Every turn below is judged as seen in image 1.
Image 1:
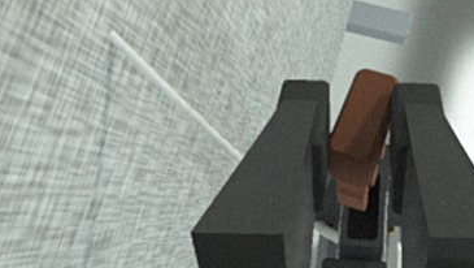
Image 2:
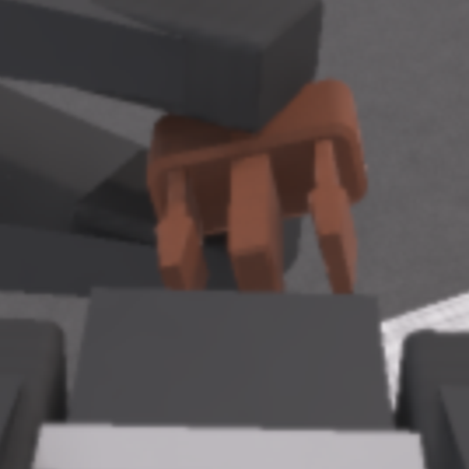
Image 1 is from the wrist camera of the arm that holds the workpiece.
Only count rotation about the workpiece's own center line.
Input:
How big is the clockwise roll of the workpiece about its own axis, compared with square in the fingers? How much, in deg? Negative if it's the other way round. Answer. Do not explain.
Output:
+17
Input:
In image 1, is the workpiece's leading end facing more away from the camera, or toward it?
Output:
away
